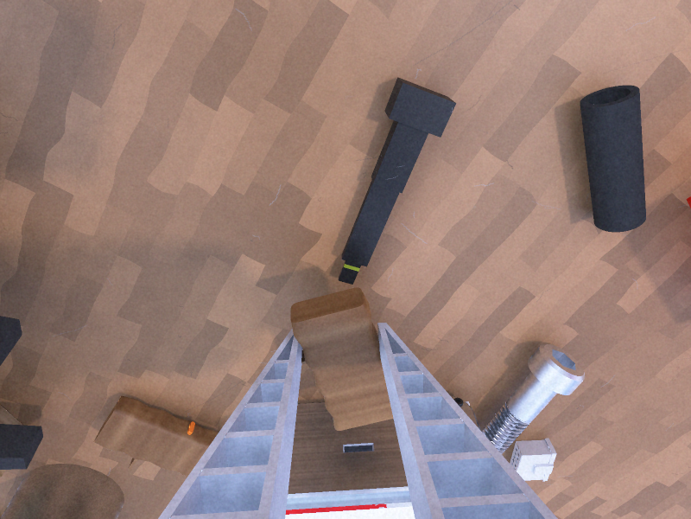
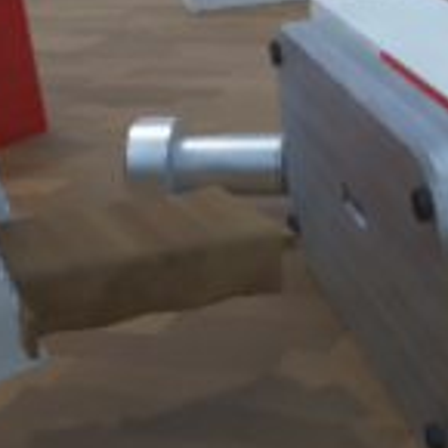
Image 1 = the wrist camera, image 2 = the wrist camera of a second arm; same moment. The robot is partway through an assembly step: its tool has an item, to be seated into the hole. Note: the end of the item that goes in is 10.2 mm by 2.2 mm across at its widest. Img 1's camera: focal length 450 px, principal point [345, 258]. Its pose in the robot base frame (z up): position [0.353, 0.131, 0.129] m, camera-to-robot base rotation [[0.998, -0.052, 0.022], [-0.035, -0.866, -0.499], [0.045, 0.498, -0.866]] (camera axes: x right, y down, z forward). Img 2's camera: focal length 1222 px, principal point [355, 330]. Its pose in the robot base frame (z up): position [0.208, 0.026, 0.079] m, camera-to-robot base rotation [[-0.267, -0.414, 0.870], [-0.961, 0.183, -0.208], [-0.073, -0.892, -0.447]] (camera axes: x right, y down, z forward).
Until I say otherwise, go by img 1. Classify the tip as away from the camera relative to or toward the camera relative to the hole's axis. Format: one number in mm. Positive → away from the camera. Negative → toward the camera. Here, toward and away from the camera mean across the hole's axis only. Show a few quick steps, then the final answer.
Img 1: tip at [368, 421], hole at [358, 447]
Img 2: tip at [282, 231], hole at [353, 205]
Let g be the gap along the axis, d the offset away from img 1's camera, and s the offset to the right in img 1
s ≈ 4.0 mm
In img 1 it looks 8.6 mm out along the axis: 0.6 g + 0.8 d - 0.01 s = 8.6
In img 2 it looks 10.2 mm out along the axis: 0.97 g + 0.09 d + 0.2 s = 10.2
Solving: g = 9.3 mm, d = 3.8 mm
Final answer: +3.8
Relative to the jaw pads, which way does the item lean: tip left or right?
right
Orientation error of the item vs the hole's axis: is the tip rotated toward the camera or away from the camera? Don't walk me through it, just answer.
away
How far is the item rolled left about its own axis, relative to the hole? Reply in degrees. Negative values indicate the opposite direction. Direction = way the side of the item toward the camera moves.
-2
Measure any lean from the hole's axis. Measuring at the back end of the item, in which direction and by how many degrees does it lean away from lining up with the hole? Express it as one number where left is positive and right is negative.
+12°
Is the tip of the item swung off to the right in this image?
Yes.
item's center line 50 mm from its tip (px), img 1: [333, 323]
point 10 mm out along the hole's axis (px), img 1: [357, 429]
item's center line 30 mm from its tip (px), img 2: [66, 268]
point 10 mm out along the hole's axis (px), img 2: [280, 217]
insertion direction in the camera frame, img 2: [0.96, -0.18, 0.21]
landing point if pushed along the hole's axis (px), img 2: [347, 220]
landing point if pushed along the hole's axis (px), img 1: [369, 438]
